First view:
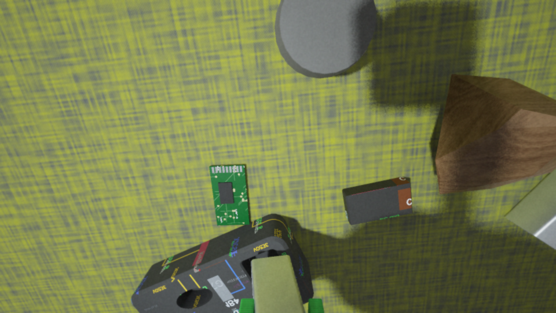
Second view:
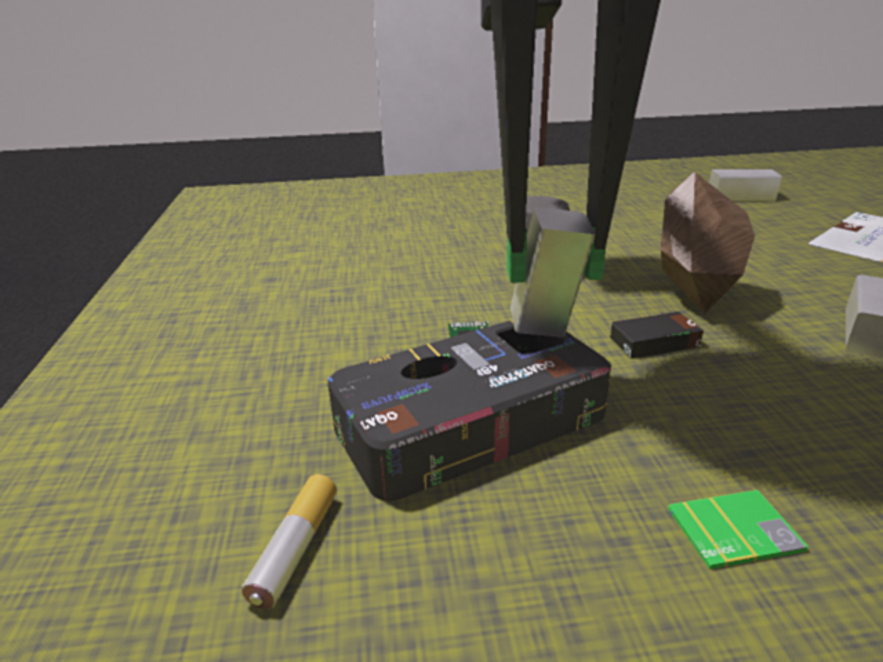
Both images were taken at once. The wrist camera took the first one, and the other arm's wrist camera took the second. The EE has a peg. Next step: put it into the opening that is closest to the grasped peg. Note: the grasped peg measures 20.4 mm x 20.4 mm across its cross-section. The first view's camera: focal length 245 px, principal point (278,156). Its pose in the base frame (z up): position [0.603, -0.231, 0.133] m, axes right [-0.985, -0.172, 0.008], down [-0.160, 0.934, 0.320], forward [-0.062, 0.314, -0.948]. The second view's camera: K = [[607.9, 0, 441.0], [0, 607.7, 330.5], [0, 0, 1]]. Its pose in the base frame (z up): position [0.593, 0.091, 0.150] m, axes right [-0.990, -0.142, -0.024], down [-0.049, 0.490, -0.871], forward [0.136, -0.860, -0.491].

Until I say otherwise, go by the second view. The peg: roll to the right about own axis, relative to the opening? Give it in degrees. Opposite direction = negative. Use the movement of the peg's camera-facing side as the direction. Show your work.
Across its tip, its midline runs from (512,318) to (561,323)
Matched to the opening, that would run from (516,324) to (556,317)
So it's rolled about 26° to the left
Answer: -26
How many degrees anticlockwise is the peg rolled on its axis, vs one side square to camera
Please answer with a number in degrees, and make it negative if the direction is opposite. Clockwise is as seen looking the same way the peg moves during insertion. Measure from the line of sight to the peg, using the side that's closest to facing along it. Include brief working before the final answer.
Across its tip, its midline runs from (512,318) to (561,323)
Square to the camera, that would run from (512,315) to (561,327)
So it's rolled about 17° anticlockwise
Answer: 17
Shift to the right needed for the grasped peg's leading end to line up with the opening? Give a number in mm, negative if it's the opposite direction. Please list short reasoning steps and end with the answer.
Tip at (536,321), opening at (530,336)
Gap along the axis ≈ 5.0 mm
Pushed straight in, it lands at (536,331)
Its miss has a component of 5.5 px to the right
Scale that way ≈ 2.45 px/mm
Offset = 5.5 / 2.45 = 2.2 mm
Answer: -2.2
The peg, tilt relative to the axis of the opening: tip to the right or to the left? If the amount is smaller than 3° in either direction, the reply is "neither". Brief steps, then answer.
Tip at (536,321)
30 mm back along its center line: (554,256)
If it were straight, that would be at (541,253)
The difference has a component of 13.3 px to the right
At about 2.63 px/mm, that's 13.3 / 2.63 = 5.1 mm
Its tail end leans asin(5.1 / 30) = 10° that way, so its tip points to the left
Answer: Left
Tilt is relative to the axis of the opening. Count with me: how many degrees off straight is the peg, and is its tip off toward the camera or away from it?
2 degrees, away from the camera.
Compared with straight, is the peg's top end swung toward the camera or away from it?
The top end is swung toward the camera.
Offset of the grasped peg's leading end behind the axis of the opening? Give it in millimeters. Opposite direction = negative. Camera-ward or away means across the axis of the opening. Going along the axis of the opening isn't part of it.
4.1
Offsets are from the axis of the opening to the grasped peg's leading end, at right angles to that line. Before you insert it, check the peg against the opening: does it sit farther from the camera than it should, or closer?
Farther
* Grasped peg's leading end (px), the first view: (270,271)
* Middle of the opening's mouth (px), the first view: (265,270)
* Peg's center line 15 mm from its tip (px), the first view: (275,297)
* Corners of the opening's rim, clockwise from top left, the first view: (240,263), (274,249), (290,276), (257,289)
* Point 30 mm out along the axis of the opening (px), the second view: (534,269)
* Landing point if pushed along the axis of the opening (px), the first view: (271,264)
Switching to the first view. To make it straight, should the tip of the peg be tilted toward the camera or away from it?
The tip should be tilted 4° away from the camera.
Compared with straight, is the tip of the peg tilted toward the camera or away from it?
The tip is tilted 4° toward the camera.
